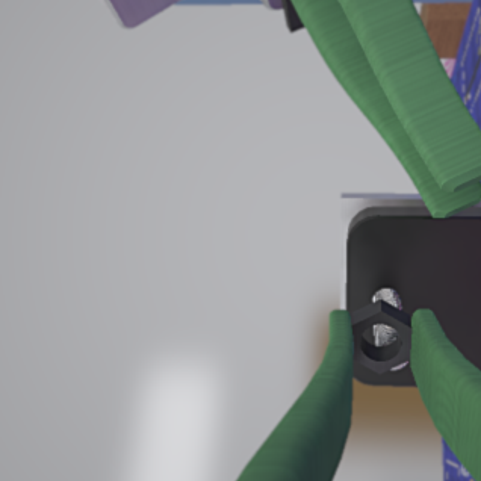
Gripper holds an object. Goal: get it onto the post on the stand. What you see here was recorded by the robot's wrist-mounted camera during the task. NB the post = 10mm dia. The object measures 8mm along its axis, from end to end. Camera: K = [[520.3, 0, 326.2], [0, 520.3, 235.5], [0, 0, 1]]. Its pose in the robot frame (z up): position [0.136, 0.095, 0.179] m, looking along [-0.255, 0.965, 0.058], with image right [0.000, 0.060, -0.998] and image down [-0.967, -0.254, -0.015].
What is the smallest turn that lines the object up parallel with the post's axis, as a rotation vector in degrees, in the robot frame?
[2, 0, 0]

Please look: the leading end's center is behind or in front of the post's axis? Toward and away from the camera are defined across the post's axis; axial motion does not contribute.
In front

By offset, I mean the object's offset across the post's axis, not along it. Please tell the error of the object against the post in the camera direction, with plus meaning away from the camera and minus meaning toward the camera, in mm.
-10.0 mm

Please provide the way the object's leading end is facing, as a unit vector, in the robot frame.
[0.03, 1.00, -0.03]

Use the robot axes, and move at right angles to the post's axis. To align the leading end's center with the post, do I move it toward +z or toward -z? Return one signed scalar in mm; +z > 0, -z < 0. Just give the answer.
-4.0

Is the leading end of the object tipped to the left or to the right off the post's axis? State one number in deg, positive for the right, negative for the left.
2

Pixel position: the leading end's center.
[380, 328]

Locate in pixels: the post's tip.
[393, 355]

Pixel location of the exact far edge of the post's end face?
[394, 370]

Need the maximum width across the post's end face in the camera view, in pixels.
33

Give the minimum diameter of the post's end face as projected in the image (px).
29

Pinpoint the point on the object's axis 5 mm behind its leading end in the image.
[380, 337]

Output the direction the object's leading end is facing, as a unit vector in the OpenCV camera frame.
[0.09, -0.29, 0.95]

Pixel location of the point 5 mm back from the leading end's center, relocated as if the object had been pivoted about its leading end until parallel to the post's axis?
[380, 337]

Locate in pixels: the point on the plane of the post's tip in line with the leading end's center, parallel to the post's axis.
[379, 325]

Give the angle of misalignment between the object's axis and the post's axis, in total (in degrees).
2
